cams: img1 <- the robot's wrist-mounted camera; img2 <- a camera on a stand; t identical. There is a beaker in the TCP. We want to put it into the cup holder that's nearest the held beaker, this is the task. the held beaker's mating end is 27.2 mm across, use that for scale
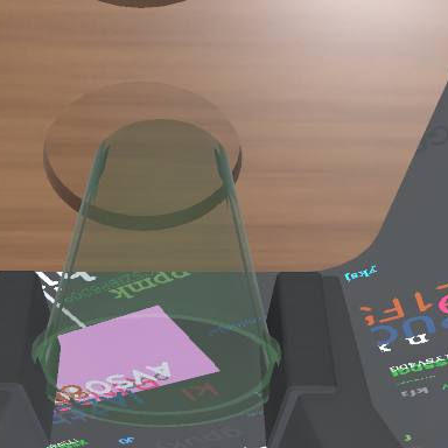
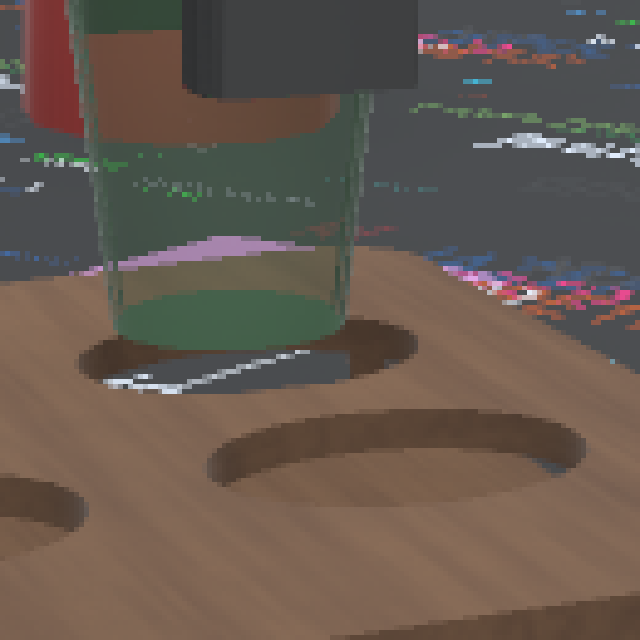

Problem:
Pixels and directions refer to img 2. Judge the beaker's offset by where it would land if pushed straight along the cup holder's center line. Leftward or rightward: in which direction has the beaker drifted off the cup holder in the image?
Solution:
Leftward

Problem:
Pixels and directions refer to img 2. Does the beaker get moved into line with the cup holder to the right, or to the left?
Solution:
right

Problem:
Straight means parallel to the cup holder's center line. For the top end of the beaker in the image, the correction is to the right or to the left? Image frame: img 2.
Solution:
left

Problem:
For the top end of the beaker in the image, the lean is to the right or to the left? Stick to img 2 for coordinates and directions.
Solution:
right

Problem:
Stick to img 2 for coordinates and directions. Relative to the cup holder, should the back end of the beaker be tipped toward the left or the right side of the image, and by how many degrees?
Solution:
Toward the left side, 2 degrees

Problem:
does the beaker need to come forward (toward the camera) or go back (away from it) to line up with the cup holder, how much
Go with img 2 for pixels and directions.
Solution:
forward, 3.3 mm
